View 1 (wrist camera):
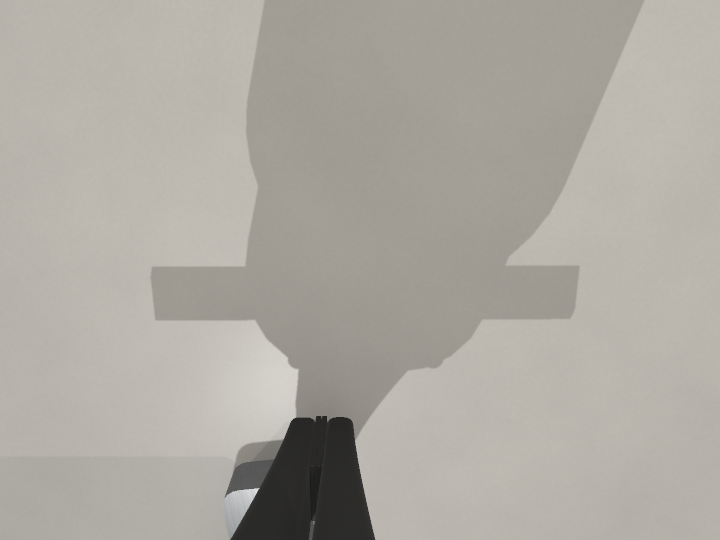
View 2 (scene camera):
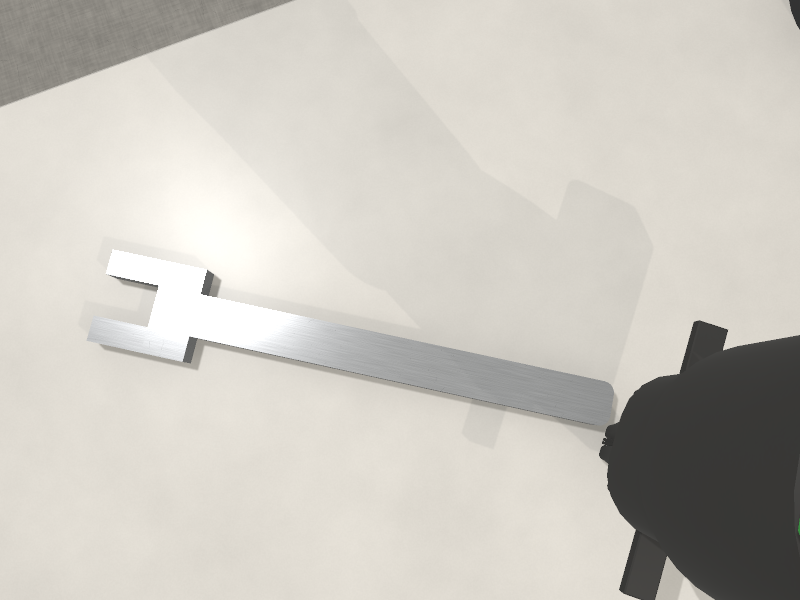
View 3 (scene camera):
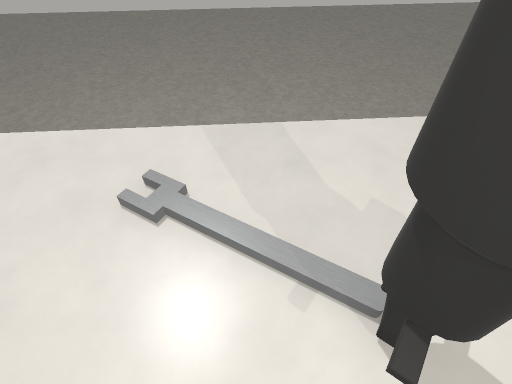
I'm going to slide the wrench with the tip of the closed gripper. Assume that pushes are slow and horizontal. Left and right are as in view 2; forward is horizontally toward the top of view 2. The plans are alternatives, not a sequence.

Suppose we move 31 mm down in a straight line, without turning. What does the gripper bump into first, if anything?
The table

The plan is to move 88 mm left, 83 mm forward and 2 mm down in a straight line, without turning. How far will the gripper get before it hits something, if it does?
About 3 mm

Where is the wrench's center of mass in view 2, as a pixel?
(328, 345)

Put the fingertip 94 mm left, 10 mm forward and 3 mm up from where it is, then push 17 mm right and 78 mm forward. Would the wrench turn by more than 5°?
Yes

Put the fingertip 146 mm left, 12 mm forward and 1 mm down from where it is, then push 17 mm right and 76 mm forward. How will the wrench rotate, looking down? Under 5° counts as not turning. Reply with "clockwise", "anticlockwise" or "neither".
clockwise

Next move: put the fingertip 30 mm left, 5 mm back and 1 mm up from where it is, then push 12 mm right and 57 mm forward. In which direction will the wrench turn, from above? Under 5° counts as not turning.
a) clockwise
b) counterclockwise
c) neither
b
